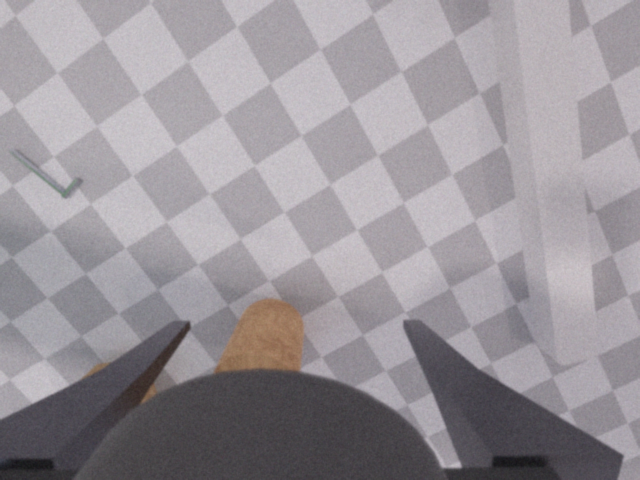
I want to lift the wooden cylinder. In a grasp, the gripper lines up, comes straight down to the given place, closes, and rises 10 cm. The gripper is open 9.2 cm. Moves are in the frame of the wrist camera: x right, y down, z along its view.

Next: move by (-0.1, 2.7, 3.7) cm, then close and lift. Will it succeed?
Yes

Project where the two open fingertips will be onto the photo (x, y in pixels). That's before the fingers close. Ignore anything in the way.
(216, 355) and (384, 355)

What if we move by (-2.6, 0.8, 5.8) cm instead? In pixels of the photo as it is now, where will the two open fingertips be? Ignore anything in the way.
(185, 311) and (335, 311)

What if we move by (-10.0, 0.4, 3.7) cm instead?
(34, 313) and (202, 312)

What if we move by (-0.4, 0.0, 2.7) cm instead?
(203, 311) and (382, 310)

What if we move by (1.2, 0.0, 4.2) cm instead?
(241, 304) and (404, 303)

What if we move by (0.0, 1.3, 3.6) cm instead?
(217, 330) and (386, 330)

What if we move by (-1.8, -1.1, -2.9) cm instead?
(104, 312) and (372, 311)

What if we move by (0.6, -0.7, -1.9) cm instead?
(186, 317) and (432, 316)
